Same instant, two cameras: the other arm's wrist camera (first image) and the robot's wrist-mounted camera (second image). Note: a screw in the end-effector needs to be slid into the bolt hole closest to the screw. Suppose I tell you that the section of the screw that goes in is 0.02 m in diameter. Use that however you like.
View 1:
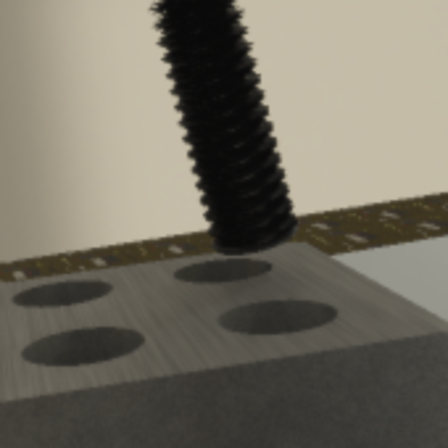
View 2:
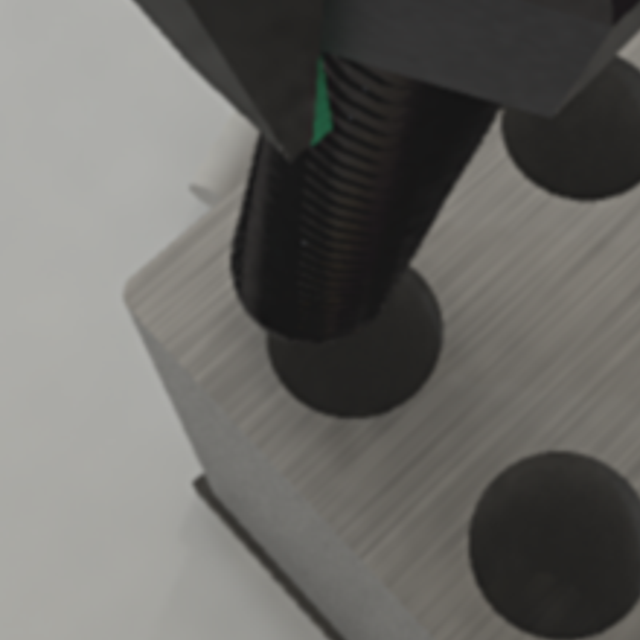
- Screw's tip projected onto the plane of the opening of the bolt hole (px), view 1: (258, 265)
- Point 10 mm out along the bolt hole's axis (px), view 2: (351, 305)
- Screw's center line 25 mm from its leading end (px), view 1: (227, 130)
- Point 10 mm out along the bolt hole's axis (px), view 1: (218, 225)

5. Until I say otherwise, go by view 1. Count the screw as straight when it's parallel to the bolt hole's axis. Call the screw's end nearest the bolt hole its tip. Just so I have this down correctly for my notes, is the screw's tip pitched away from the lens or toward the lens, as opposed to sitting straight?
Away

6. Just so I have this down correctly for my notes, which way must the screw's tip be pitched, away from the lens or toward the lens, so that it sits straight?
Toward

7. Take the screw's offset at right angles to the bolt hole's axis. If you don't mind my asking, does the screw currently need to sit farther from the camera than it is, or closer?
closer

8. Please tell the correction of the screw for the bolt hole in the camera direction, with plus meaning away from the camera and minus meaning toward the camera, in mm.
-1 mm
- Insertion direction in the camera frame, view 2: [-0.02, 0.45, 0.89]
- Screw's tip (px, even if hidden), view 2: (311, 267)

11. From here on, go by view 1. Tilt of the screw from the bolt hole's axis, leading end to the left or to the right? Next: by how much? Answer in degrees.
Right, 9°

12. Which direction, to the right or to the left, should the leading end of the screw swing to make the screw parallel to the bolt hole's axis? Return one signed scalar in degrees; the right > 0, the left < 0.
-9
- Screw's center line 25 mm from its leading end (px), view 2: (335, 209)
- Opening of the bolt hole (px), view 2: (354, 331)
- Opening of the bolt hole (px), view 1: (222, 270)
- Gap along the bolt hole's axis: 6 mm

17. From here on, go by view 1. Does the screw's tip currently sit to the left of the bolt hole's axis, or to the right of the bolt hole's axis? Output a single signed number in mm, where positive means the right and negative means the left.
8
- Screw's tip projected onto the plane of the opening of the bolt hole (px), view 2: (314, 284)
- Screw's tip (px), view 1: (255, 239)

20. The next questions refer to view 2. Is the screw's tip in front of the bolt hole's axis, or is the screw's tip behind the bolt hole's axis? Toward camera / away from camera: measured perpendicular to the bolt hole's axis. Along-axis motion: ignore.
Behind
